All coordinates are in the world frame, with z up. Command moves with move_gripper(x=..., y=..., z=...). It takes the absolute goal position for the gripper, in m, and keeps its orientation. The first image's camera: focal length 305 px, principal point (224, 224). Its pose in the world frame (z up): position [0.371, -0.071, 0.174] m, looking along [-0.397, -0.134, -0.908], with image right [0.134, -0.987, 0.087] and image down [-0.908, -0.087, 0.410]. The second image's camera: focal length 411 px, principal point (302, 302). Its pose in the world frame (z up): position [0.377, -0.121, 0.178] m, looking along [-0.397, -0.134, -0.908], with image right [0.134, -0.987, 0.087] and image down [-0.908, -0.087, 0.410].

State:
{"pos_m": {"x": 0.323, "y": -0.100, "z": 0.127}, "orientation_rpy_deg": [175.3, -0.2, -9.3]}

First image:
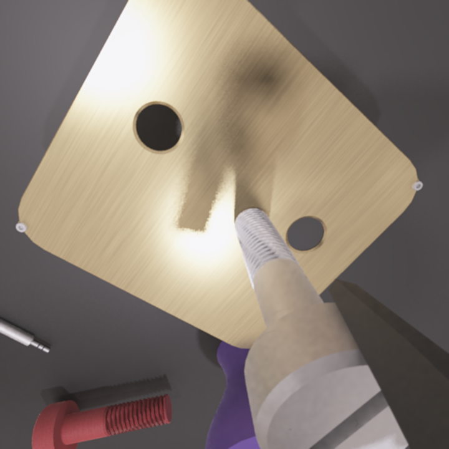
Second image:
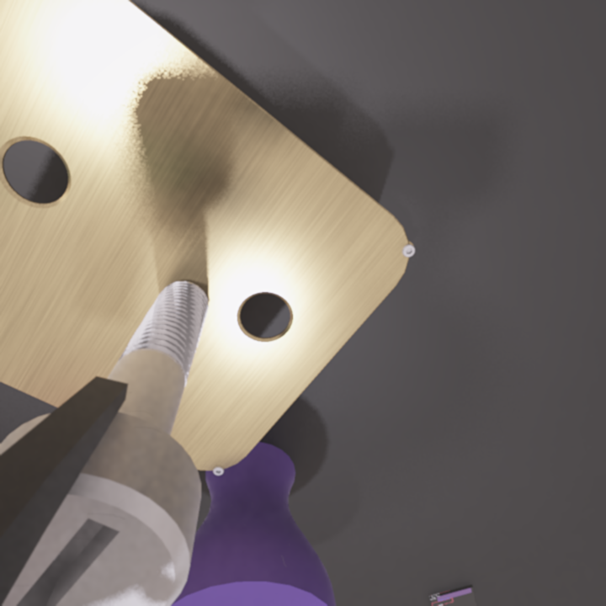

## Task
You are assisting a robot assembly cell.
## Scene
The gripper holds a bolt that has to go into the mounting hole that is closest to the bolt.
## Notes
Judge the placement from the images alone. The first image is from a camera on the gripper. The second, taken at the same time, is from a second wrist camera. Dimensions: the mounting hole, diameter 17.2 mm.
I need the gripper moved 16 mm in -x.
move_gripper(x=0.307, y=-0.100, z=0.127)
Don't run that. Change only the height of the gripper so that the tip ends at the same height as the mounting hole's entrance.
move_gripper(x=0.323, y=-0.100, z=0.125)
